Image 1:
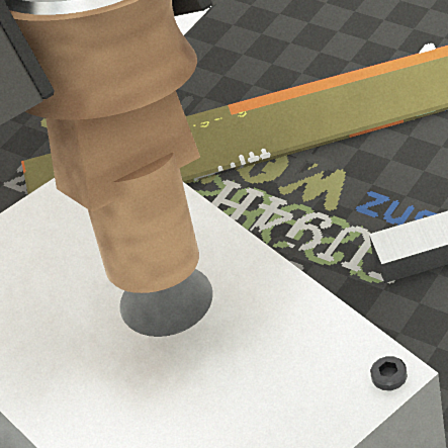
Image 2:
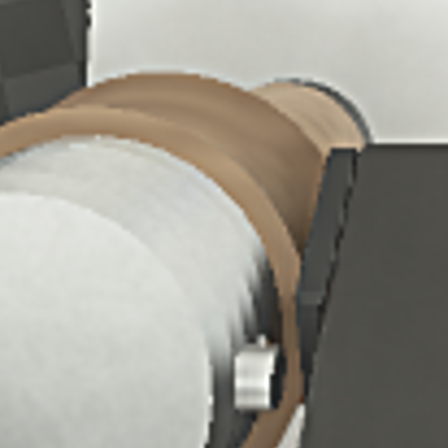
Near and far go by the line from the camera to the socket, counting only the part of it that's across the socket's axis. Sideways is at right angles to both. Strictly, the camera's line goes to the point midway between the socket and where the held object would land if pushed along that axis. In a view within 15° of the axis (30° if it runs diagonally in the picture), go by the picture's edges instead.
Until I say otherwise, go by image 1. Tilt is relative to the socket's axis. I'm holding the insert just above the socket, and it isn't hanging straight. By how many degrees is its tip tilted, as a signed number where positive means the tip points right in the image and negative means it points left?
-4°

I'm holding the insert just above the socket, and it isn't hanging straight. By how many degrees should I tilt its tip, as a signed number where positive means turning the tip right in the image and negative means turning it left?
4°

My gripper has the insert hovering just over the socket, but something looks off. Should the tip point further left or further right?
Further right.

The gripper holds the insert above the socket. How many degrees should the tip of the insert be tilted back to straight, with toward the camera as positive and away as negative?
-13°

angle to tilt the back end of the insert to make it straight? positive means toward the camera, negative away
+13°

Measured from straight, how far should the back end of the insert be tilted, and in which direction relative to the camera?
13°, toward the camera
